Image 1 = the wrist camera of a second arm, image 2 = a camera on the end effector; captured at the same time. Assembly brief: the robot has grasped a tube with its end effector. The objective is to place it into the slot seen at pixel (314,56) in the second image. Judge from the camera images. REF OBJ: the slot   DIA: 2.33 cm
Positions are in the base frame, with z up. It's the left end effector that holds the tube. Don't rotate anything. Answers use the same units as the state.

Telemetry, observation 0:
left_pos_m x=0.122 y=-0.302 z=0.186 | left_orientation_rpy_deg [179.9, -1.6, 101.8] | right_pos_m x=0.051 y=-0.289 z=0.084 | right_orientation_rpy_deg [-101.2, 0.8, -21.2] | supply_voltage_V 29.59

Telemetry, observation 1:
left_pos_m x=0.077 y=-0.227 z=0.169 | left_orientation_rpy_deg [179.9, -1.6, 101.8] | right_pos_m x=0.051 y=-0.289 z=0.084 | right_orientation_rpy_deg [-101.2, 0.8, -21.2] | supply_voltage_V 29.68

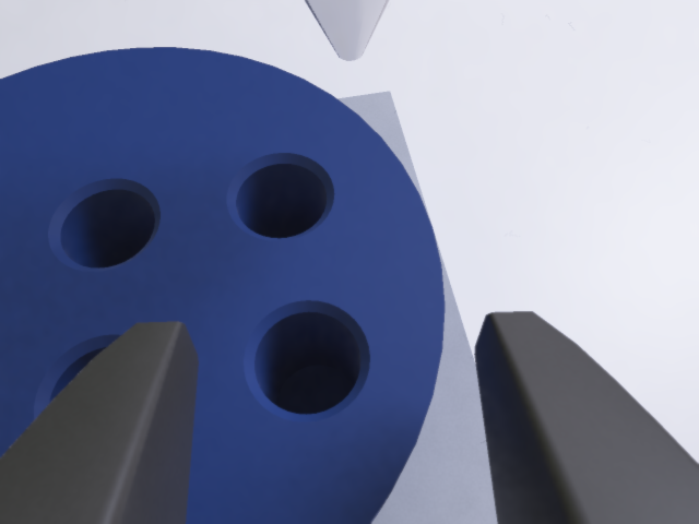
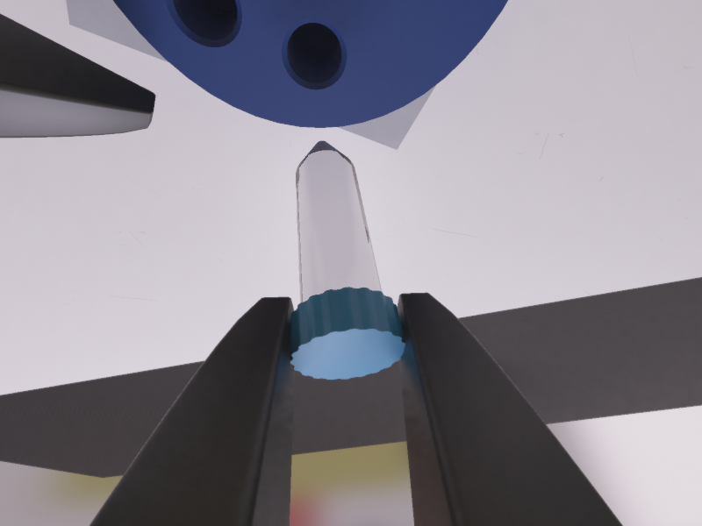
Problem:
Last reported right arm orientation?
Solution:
[-101.2, 0.8, -21.2]
